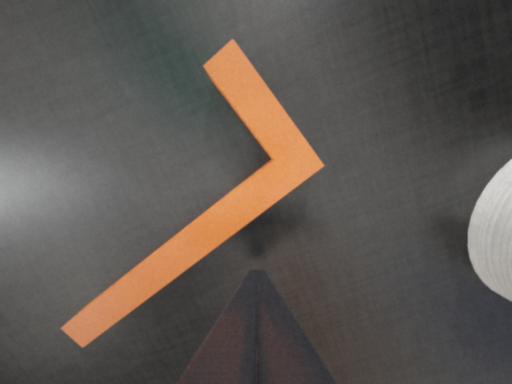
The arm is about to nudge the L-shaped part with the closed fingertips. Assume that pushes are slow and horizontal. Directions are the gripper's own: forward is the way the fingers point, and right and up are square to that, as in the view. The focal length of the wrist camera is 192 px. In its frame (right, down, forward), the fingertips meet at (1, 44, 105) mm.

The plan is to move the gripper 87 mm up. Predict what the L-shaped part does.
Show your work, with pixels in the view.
The push goes from (257, 272) to (258, 103).
In the view, it goes mostly up.
The center of mass is at (200, 217).
The push's line passes right of the center of mass.
Pushing up, right of the center of mass, turns it counterclockwise.
Answer: It slides, and turns counterclockwise by about 20° (seen from above).
